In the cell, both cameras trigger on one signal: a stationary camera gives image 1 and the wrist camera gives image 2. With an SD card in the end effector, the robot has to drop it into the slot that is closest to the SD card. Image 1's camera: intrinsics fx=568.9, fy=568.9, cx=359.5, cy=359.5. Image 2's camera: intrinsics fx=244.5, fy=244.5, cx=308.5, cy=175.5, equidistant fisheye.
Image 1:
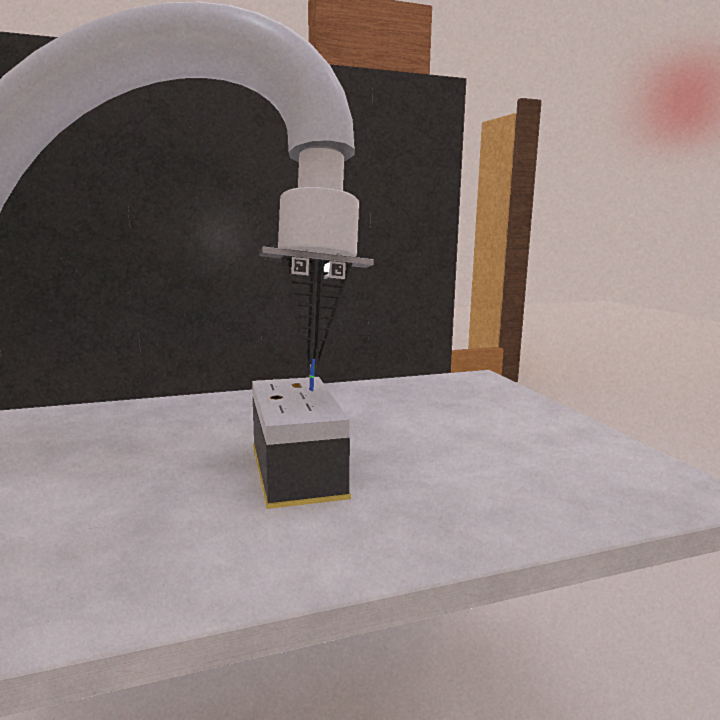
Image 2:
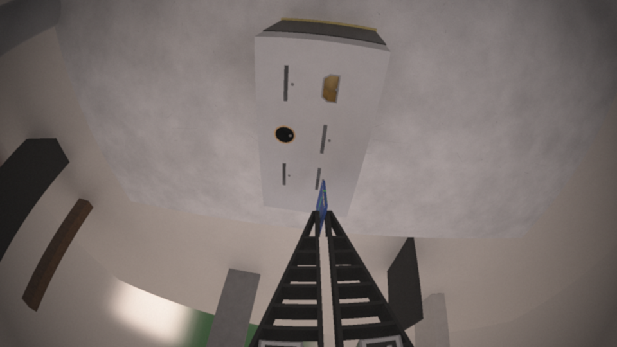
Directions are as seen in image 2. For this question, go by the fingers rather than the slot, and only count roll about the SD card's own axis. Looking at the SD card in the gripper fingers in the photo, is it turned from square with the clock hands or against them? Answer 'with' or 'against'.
with

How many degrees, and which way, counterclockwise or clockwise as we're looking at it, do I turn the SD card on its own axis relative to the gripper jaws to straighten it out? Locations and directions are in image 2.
10 degrees counterclockwise

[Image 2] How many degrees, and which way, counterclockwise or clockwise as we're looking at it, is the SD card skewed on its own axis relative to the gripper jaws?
10 degrees clockwise

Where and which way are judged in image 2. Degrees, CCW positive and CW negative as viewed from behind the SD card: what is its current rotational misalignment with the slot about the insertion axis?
-5°

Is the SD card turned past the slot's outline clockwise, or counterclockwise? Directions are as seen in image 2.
clockwise

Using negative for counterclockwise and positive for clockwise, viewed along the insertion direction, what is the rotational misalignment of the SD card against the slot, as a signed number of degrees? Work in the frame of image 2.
+5°

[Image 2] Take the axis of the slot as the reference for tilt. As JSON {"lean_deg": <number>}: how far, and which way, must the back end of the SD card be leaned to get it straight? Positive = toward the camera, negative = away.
{"lean_deg": -14}

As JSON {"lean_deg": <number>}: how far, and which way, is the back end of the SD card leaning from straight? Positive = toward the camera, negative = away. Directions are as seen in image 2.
{"lean_deg": 14}

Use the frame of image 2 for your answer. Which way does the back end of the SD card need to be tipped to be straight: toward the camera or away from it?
The back end needs to be tipped away from the camera.

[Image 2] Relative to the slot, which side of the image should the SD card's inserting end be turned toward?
Right

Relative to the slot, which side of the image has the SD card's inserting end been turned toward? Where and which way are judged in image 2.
Left

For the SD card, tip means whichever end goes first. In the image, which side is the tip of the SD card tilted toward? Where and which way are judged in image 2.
Left

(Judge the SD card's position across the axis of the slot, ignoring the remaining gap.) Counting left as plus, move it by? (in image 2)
3.2 mm
